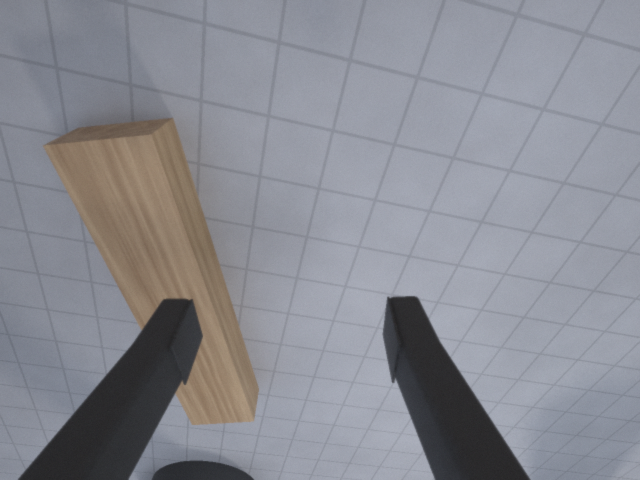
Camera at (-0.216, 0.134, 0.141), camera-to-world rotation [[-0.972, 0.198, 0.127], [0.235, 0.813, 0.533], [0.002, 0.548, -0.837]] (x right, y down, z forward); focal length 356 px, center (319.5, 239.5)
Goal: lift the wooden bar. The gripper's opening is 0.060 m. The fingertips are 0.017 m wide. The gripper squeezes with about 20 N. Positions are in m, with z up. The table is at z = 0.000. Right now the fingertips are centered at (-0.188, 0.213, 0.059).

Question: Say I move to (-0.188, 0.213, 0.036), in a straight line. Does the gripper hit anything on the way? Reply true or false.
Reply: false

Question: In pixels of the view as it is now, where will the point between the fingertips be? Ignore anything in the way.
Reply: (295, 272)

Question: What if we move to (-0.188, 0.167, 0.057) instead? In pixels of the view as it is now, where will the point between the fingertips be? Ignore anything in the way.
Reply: (242, 186)

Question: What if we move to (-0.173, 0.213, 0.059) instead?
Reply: (247, 324)

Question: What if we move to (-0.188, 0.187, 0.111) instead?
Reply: (225, 441)

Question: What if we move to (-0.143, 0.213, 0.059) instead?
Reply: (162, 339)
